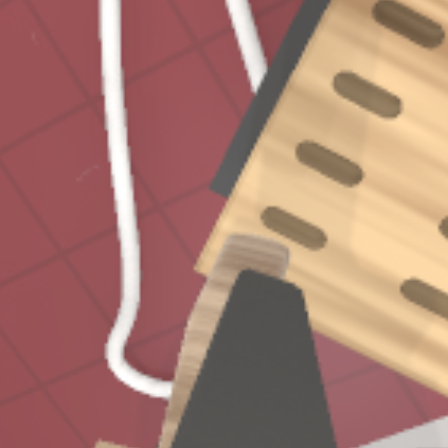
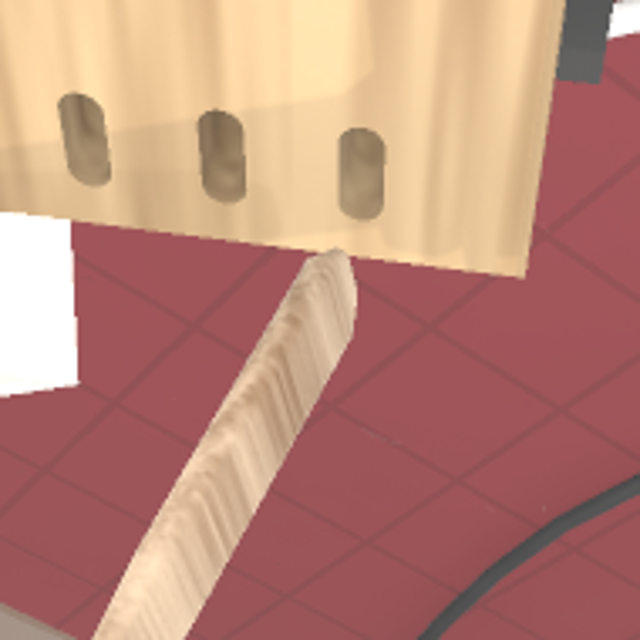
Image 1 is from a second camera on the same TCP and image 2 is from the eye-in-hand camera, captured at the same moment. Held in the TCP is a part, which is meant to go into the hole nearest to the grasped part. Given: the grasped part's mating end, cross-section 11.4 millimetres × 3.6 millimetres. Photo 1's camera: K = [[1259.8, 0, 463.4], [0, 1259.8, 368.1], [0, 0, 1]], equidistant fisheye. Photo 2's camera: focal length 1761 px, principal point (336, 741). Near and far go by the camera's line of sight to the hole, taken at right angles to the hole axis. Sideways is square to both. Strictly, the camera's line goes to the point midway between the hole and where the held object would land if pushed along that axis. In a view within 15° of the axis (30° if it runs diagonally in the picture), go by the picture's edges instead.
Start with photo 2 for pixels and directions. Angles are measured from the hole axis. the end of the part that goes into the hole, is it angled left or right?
right
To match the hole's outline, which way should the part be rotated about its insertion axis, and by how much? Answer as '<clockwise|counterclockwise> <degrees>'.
clockwise 13
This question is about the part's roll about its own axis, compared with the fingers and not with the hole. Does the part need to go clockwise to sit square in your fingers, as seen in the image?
Yes
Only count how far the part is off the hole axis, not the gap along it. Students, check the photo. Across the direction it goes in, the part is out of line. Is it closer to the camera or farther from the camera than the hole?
Farther
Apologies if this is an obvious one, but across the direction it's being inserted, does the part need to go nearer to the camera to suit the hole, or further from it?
nearer
